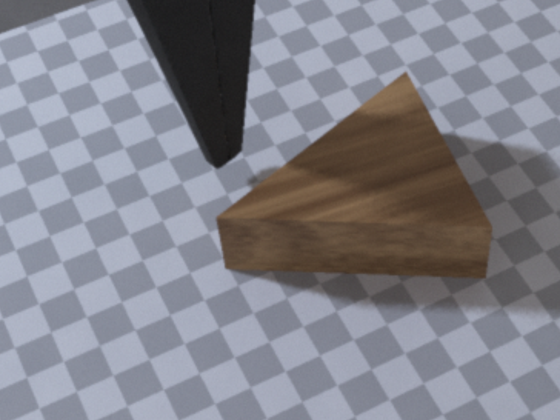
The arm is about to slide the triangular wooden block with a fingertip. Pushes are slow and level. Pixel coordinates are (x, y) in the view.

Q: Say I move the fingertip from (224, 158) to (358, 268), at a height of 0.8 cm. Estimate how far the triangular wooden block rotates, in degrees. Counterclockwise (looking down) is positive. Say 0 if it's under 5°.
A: 43

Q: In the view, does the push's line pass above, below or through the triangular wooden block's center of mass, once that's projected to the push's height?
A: Below it

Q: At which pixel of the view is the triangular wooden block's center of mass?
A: (372, 195)
